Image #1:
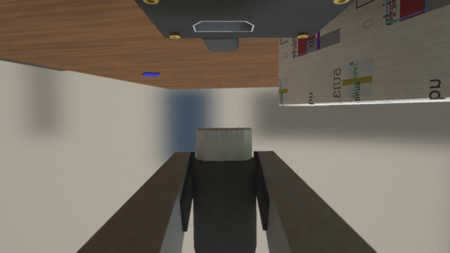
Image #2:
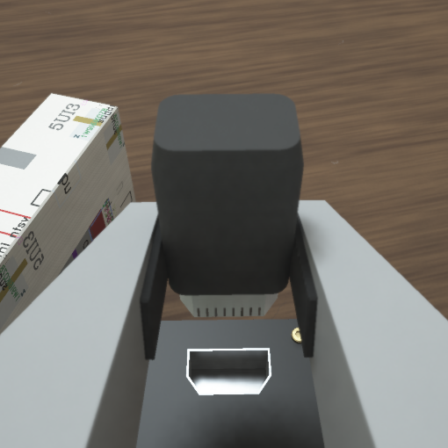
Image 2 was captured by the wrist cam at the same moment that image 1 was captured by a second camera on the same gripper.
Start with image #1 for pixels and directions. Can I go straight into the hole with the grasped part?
Yes. It's lined up and straight, so push it straight in.
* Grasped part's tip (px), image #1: (224, 128)
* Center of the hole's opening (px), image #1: (223, 26)
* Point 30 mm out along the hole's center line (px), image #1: (224, 104)
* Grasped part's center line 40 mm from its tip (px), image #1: (225, 228)
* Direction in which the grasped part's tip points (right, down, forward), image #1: [-0.01, -1.00, -0.06]
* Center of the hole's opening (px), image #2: (228, 370)
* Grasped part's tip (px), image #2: (228, 294)
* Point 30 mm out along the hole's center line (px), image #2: (228, 316)
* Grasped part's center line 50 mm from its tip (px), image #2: (227, 124)
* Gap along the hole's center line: 39.4 mm
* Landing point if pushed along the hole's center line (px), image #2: (229, 370)
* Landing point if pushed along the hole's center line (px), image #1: (223, 26)
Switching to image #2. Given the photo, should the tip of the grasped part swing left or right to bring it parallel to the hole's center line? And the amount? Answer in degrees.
0°
